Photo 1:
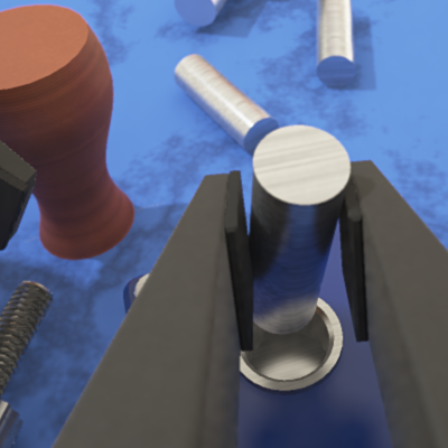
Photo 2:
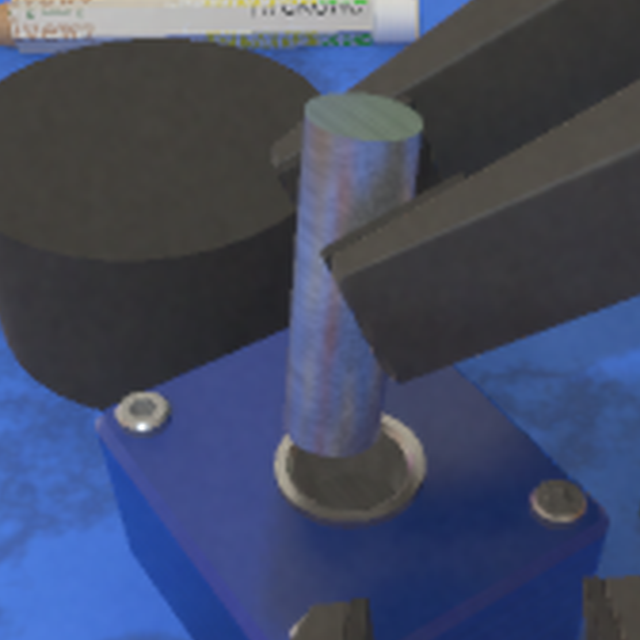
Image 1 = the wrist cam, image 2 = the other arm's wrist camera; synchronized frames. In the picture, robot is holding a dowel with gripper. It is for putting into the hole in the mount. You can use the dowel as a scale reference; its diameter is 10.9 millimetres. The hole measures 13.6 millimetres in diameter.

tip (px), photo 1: [280, 299]
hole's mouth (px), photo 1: [285, 336]
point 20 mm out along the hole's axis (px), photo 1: [275, 258]
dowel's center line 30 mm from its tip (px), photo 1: [297, 189]
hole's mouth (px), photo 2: [350, 462]
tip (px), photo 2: [332, 426]
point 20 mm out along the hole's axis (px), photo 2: [347, 334]
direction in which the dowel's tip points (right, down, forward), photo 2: [-0.14, 0.74, 0.66]
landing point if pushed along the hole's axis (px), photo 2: [333, 467]
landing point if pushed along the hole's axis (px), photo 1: [283, 325]

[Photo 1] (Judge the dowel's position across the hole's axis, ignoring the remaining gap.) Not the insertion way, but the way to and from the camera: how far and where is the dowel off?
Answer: 2 mm too far from the camera

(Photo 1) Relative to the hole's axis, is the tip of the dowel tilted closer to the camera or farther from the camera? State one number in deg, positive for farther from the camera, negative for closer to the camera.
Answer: 10

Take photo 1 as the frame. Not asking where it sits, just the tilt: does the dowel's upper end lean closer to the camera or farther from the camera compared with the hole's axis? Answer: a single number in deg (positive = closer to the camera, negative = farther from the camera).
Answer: 10

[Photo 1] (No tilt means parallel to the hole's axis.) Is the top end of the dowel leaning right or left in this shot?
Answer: Right.

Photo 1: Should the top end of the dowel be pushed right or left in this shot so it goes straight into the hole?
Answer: Left.

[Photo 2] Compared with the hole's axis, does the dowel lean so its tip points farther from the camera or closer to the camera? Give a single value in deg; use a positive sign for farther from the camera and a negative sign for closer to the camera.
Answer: -10

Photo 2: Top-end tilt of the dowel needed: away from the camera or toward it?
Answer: The top end needs tilting 10° toward the camera.
